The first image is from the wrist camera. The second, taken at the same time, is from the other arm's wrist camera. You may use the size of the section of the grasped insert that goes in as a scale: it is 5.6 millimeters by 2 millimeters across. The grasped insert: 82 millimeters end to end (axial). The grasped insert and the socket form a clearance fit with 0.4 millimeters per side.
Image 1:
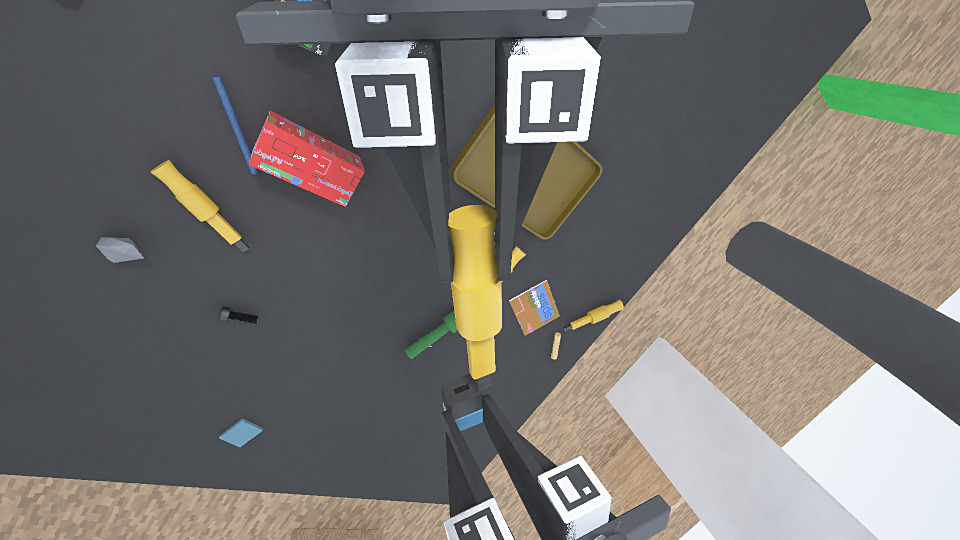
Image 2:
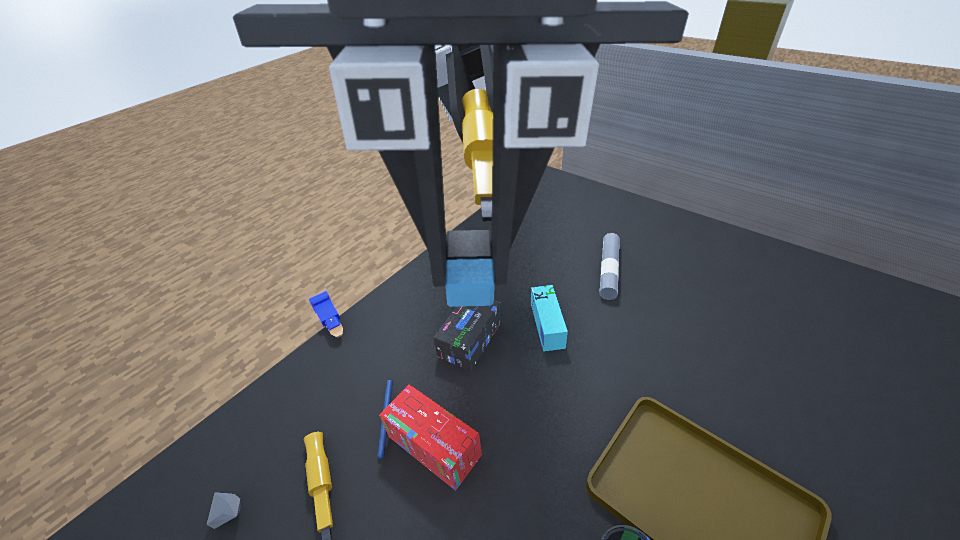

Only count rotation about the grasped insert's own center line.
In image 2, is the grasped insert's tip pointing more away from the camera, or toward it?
toward
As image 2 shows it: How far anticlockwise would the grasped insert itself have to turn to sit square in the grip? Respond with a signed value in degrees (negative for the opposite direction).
22
